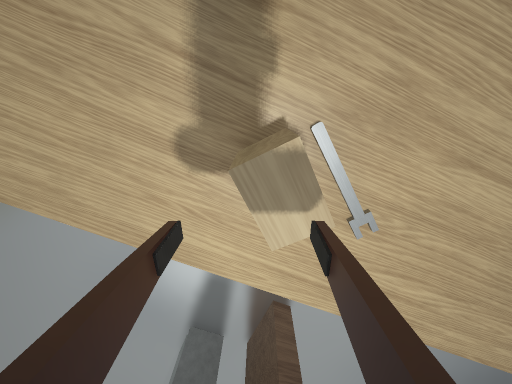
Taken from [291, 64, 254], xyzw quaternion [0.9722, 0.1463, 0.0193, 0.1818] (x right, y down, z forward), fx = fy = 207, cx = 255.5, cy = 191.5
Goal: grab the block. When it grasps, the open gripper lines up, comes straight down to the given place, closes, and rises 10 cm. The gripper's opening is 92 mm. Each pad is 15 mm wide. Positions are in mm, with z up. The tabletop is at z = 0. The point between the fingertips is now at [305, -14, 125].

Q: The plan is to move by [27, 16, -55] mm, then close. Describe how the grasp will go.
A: It's held firmly, and lifts cleanly.

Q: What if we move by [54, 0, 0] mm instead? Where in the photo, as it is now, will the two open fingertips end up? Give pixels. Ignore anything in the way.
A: [254, 248] and [379, 248]

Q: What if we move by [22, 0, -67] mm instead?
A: [226, 201] and [315, 200]
